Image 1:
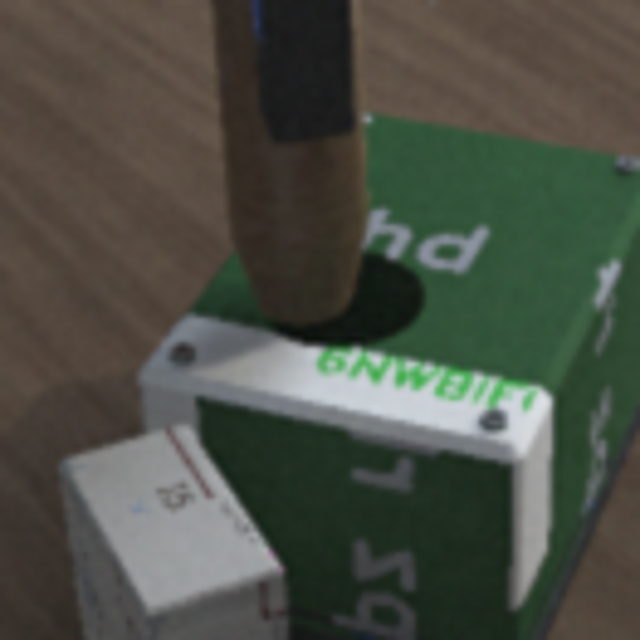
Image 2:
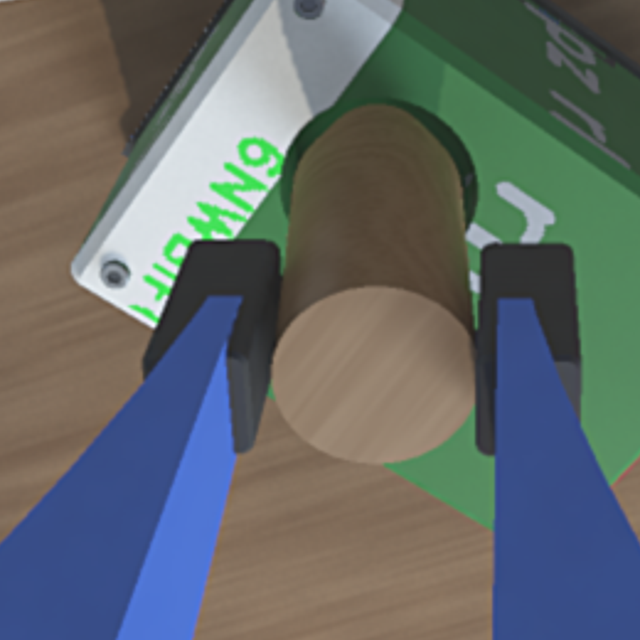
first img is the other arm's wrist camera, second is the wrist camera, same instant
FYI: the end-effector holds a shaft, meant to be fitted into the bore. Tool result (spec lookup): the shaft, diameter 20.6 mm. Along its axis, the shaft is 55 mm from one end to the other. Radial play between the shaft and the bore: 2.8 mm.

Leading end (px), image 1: (304, 299)
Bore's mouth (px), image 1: (338, 297)
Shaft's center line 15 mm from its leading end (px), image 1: (298, 211)
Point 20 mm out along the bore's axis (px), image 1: (334, 184)
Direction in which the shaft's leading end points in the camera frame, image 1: [0.03, 0.88, 0.47]
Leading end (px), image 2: (377, 154)
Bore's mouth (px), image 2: (379, 189)
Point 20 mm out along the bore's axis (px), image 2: (366, 260)
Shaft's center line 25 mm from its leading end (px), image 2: (377, 241)
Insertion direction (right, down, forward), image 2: [0.00, -0.47, 0.88]
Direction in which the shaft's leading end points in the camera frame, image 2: [-0.07, -0.47, 0.88]
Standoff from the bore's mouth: 0.7 mm
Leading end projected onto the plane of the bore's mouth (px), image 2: (377, 152)
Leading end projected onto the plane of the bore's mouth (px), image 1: (304, 303)
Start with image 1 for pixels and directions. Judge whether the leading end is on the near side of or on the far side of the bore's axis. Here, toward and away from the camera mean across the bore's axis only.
Near side
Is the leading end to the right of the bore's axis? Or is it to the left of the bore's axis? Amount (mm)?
5.3 mm left
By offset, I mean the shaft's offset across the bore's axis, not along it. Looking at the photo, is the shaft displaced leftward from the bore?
Yes
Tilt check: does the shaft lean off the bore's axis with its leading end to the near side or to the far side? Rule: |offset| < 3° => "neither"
Near side
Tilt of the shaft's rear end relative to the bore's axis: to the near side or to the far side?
Far side
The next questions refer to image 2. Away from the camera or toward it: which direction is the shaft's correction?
Away from the camera.
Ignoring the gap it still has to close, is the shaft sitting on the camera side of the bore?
Yes
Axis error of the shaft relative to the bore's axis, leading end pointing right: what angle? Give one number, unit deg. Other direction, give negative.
-4
